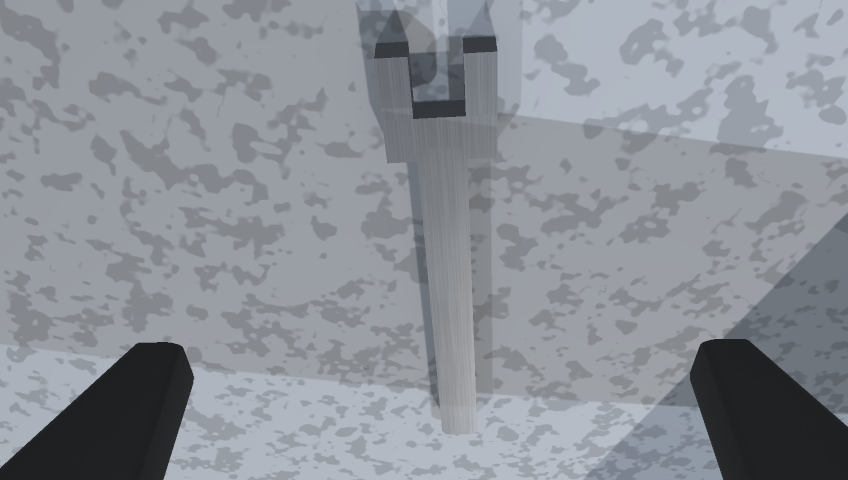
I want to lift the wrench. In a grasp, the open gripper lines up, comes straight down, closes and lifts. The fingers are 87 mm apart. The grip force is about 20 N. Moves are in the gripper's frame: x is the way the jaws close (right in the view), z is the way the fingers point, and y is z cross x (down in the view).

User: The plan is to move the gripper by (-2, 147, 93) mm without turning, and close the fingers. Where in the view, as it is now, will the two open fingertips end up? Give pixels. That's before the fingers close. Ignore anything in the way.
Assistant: (327, 407) and (542, 406)

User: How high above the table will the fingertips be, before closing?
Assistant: 5 mm

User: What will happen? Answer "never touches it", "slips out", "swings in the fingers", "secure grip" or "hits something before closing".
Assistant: secure grip

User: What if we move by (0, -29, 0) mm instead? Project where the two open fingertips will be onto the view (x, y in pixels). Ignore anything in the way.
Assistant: (141, 237) and (741, 231)

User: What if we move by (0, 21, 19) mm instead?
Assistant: (233, 353) and (648, 350)
